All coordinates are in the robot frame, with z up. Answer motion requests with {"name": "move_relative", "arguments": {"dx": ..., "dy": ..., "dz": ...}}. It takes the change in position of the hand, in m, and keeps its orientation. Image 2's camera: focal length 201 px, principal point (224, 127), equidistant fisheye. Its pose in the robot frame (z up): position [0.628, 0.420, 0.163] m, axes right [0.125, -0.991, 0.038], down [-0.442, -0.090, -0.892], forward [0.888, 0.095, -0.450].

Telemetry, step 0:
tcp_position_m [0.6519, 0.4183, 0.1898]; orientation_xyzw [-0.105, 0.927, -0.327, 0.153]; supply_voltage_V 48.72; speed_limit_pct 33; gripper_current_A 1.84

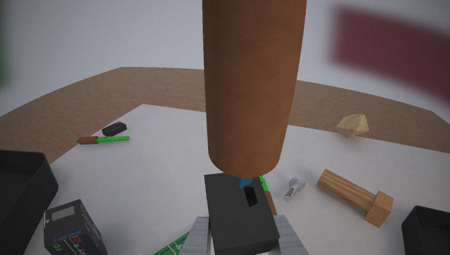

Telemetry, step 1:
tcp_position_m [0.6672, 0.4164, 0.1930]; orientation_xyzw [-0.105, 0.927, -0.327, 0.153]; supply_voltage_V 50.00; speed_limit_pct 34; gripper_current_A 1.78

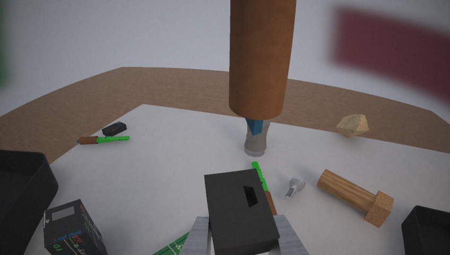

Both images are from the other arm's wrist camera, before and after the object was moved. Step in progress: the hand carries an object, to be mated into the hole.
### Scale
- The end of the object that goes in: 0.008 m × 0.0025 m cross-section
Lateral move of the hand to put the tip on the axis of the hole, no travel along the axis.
{"name": "move_relative", "arguments": {"dx": -0.0028, "dy": -0.0023, "dz": -0.0006}}
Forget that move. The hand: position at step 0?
[0.6519, 0.4183, 0.1898]
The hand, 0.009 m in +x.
{"name": "move_relative", "arguments": {"dx": 0.0090, "dy": 0.0000, "dz": 0.0000}}
